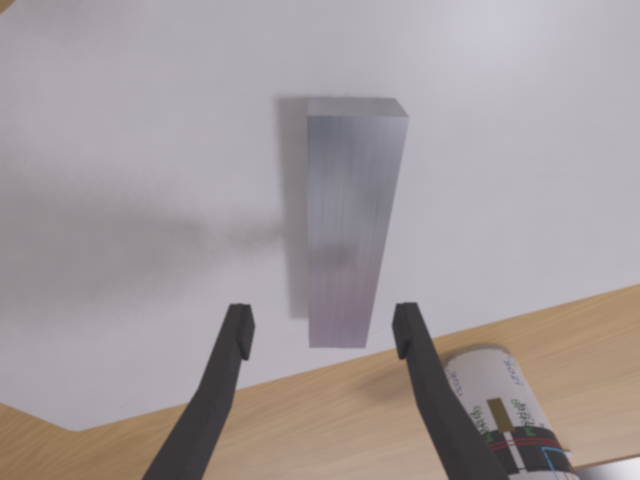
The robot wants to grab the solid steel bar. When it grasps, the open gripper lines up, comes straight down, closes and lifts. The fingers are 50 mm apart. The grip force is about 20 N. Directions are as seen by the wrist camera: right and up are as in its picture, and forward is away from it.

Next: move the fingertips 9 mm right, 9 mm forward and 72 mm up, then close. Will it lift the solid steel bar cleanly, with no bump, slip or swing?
No.

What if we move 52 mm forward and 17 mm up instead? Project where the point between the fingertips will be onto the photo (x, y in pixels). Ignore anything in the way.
(322, 258)

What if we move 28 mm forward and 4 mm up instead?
(322, 289)

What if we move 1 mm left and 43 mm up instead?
(320, 194)

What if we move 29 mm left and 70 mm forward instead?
(272, 285)
